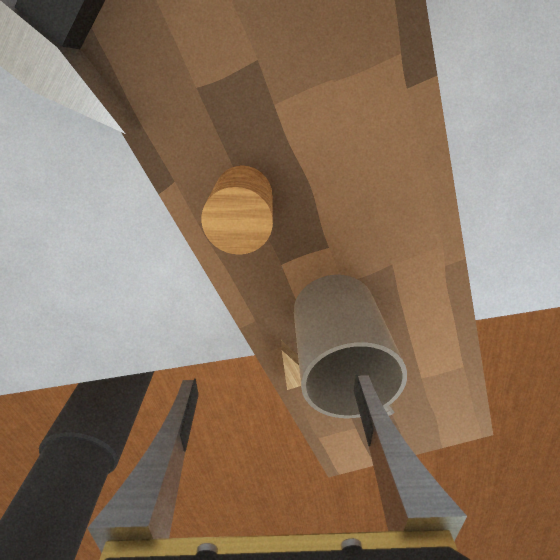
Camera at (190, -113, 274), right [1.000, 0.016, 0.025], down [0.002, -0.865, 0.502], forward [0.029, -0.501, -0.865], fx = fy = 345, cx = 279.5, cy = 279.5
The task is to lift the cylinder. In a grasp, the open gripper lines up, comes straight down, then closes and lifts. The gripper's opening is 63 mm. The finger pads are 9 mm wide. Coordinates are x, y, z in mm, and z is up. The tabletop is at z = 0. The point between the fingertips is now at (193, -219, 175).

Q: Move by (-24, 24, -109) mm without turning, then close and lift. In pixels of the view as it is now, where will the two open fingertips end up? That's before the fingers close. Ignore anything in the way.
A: (187, 227) and (286, 225)

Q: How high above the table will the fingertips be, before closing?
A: 66 mm

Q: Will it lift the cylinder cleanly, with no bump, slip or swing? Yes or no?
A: No

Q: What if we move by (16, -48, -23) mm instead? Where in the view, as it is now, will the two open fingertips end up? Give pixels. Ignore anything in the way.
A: (245, 418) and (364, 414)

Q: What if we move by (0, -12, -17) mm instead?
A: (206, 376) and (343, 373)

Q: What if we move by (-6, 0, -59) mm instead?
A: (206, 303) and (321, 300)

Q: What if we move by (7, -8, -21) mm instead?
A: (222, 364) and (357, 361)

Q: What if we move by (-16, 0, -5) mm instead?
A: (161, 377) and (314, 374)

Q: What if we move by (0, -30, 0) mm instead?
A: (204, 434) and (346, 430)

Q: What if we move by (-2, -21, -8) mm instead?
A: (201, 405) and (341, 401)
